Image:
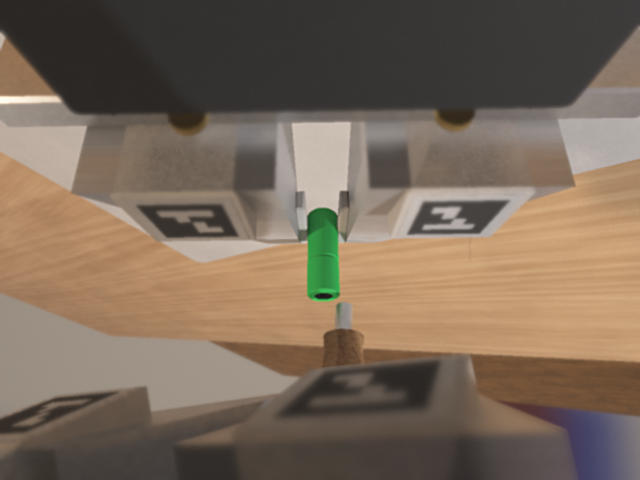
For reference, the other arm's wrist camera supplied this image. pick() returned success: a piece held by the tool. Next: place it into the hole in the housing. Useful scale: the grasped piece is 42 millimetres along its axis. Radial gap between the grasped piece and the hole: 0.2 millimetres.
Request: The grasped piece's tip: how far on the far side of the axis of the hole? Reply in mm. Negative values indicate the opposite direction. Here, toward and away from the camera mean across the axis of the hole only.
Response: -0.1
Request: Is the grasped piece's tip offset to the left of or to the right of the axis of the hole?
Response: Right
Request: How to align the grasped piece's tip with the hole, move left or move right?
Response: Left
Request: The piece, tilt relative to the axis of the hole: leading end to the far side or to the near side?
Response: Far side
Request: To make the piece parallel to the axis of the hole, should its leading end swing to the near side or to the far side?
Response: Near side
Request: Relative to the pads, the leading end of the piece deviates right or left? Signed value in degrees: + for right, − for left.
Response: 0
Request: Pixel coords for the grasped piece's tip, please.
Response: (343, 306)
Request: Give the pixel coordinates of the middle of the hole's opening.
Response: (323, 296)
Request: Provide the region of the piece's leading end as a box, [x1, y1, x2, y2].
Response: [335, 301, 352, 310]
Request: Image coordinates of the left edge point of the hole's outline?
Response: (314, 296)
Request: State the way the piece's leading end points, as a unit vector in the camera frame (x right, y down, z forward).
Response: [0.04, -0.80, 0.60]
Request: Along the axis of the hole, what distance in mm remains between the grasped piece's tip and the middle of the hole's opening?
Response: 2.6 mm
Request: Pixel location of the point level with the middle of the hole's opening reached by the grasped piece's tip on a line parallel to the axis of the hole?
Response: (343, 295)
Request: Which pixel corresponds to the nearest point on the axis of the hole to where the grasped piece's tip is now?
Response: (323, 306)
